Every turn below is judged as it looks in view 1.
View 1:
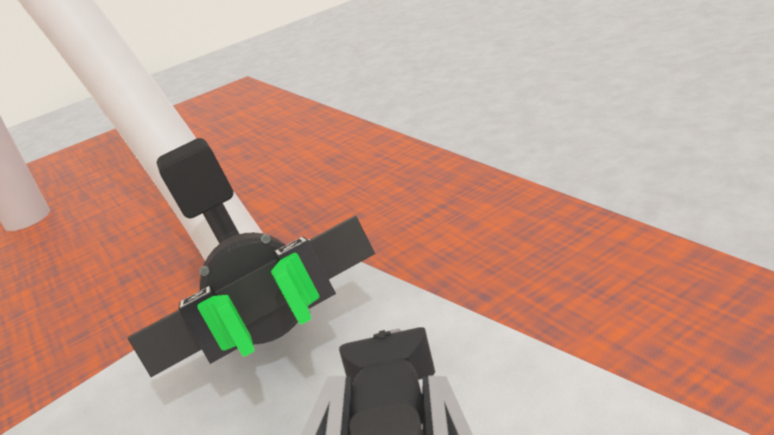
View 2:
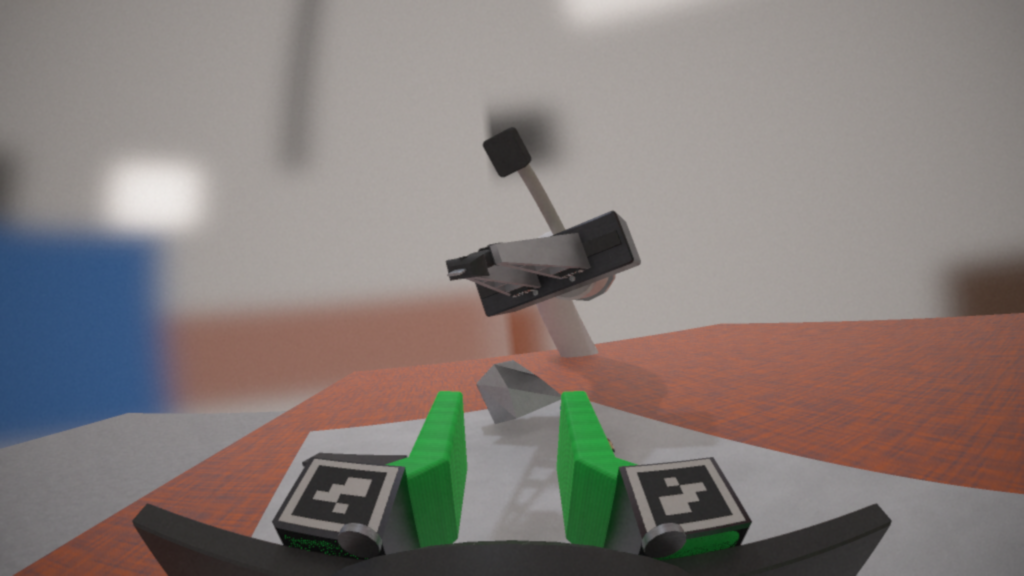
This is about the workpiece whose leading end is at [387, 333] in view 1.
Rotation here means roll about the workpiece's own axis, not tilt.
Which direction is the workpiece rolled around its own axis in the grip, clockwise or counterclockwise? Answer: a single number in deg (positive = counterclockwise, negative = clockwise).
13.2

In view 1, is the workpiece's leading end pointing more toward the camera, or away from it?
Away
